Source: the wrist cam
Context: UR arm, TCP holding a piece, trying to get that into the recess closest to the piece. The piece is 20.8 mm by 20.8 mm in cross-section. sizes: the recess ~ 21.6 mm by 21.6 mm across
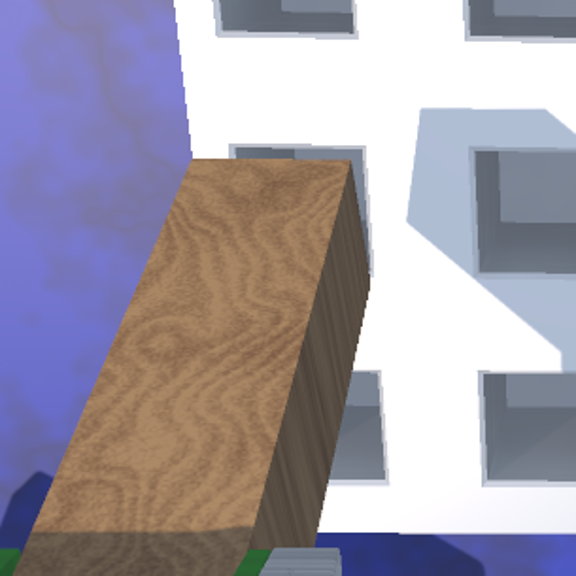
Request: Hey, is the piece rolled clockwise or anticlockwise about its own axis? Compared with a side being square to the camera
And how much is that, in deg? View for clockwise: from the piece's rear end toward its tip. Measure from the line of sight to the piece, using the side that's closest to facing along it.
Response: anticlockwise, 23°
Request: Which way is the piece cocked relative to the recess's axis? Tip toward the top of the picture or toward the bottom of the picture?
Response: up
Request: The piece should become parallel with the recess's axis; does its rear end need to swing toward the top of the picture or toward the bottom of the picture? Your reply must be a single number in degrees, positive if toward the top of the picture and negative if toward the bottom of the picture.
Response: +21
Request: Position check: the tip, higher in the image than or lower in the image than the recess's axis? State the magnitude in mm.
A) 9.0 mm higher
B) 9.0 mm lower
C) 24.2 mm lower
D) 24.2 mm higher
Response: A
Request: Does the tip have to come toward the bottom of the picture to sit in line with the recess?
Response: yes
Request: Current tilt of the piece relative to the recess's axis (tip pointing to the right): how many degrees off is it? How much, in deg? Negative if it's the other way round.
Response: -1
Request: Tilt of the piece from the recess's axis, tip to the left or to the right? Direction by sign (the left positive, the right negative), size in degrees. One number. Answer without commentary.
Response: +1
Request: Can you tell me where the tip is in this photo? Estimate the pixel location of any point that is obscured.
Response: [286, 219]
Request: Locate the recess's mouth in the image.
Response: [302, 211]
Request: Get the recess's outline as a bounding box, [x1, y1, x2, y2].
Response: [233, 148, 369, 272]
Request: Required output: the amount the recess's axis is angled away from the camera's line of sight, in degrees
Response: 19°
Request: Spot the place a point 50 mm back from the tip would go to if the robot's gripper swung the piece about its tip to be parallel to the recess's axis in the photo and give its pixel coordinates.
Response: [163, 332]
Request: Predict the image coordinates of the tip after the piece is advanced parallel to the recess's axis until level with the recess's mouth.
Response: [353, 159]
